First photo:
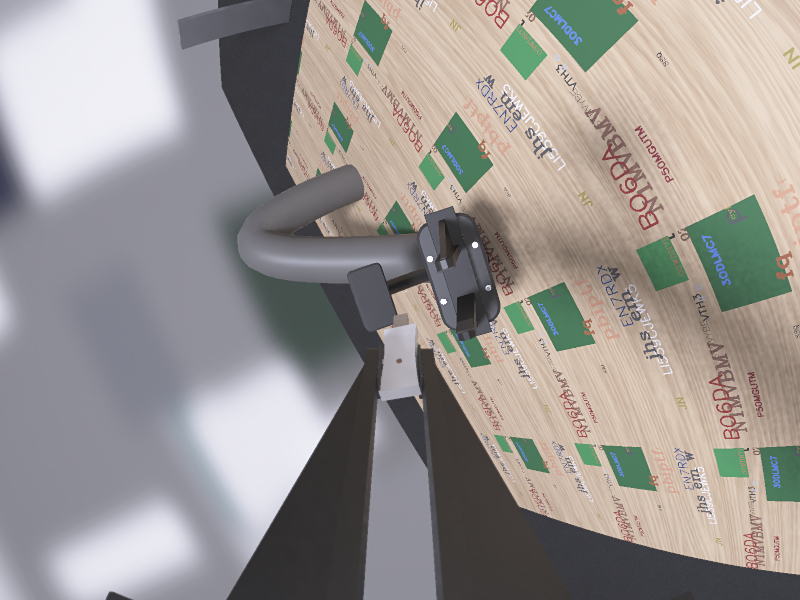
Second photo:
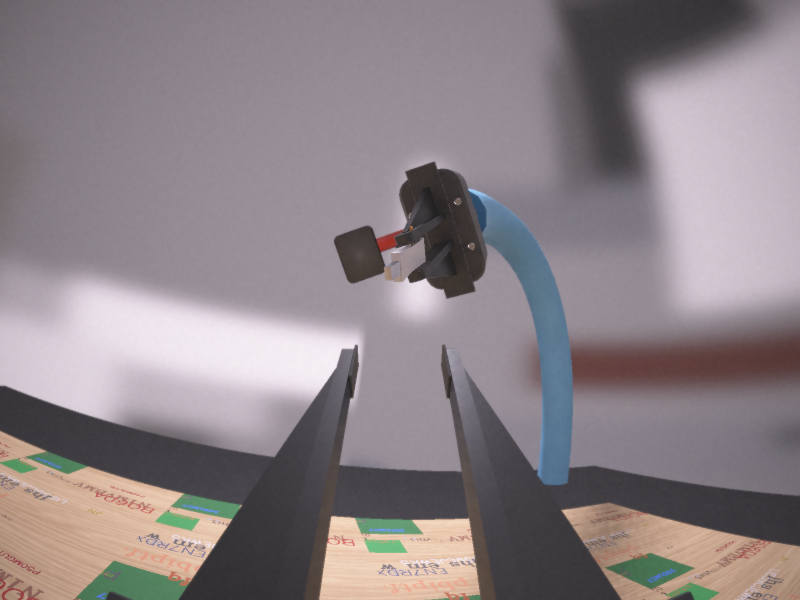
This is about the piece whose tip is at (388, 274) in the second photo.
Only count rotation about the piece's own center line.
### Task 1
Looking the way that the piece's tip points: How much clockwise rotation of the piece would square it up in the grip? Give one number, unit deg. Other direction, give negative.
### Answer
13.8
